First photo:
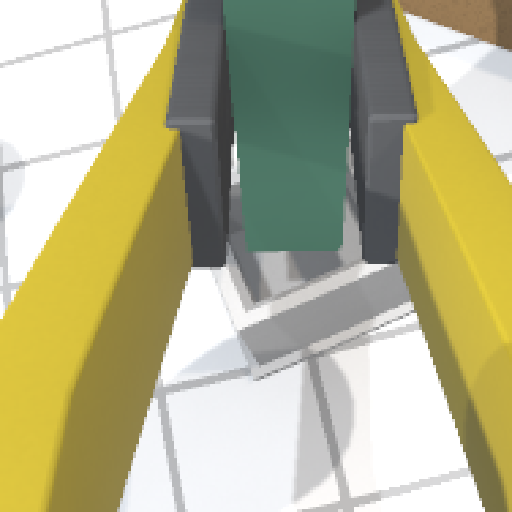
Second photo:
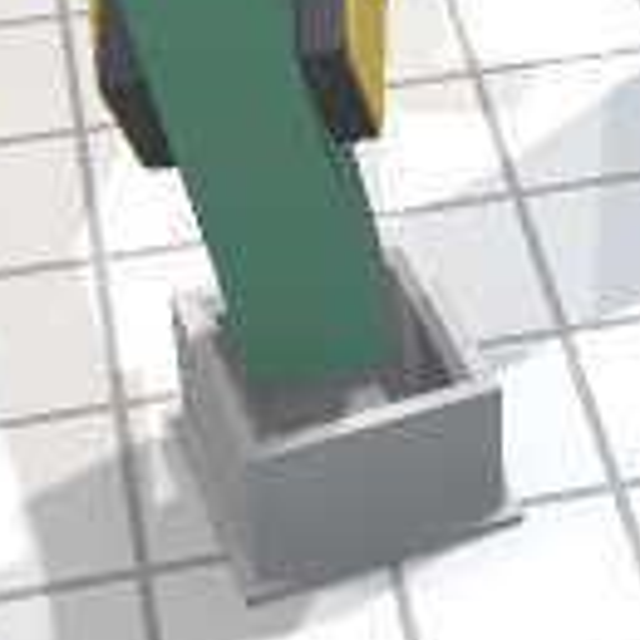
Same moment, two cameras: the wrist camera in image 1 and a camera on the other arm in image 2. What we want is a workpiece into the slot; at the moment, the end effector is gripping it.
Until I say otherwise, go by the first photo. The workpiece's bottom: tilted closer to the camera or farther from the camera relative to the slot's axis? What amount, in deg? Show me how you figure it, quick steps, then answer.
If it were straight, the workpiece would be seen about 28° from end-on
It's seen about 32° from end-on
Its back end leans 32 - 28 = 4° farther from the camera, so its bottom points closer to the camera
So: Closer, 4°
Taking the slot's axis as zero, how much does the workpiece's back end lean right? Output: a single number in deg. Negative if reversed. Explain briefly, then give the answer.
Bottom at (293, 212)
50 mm back along its center line: (289, 23)
If it were straight, that would be at (237, 54)
The difference has a component of 59.9 px right
At about 7.07 px/mm, that's 59.9 / 7.07 = 8.5 mm
Its back end leans asin(8.5 / 50) = 10° that way, so its bottom points left
So: +10
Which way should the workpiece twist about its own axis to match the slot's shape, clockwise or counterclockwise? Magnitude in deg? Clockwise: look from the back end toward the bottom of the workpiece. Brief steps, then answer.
Across its bottom, its midline runs from (249, 213) to (337, 211)
Matched to the slot, that would run from (252, 225) to (334, 198)
So it's rolled about 20° clockwise
So: Counterclockwise, 20°
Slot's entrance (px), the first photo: (290, 218)
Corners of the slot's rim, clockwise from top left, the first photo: (207, 191), (325, 140), (378, 246), (251, 300)
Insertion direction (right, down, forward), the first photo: [0.17, 0.58, 0.80]
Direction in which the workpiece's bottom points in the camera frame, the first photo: [0.02, 0.67, 0.75]
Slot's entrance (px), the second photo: (331, 339)
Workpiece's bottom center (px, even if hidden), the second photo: (322, 328)
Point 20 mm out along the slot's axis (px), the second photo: (322, 218)
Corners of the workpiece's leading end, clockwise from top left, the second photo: (262, 290), (385, 272), (385, 367), (258, 385)
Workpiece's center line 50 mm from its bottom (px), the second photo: (231, 39)
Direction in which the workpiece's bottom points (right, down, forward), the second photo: [0.13, 0.74, 0.66]
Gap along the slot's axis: 2.1 mm
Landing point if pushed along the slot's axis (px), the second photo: (323, 340)
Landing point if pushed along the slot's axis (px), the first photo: (295, 217)
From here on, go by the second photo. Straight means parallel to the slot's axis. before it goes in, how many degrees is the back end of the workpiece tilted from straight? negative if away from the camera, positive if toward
+5°
